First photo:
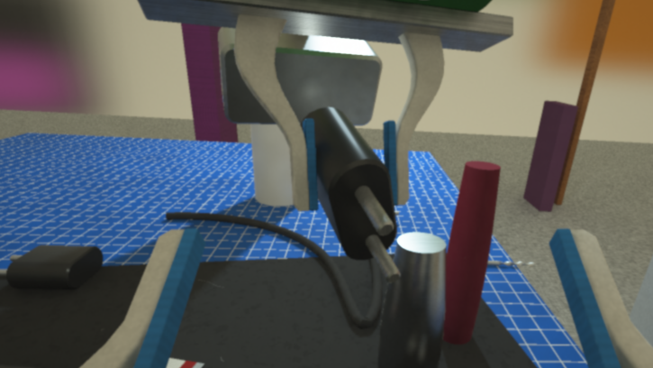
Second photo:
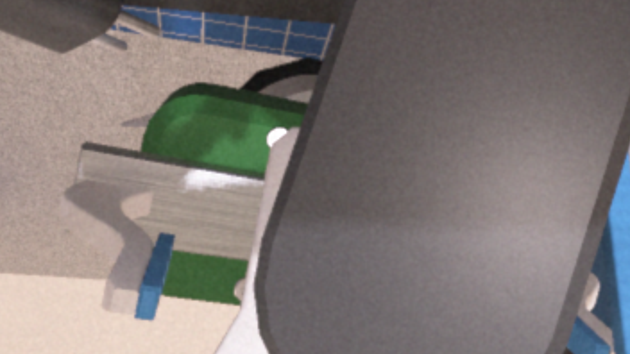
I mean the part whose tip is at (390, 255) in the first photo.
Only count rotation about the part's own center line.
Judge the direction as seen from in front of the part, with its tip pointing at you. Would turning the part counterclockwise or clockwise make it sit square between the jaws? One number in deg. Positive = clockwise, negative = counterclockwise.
+18

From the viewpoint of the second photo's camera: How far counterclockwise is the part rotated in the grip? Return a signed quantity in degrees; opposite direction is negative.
-18

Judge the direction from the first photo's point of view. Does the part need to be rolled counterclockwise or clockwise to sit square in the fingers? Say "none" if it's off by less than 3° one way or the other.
Clockwise
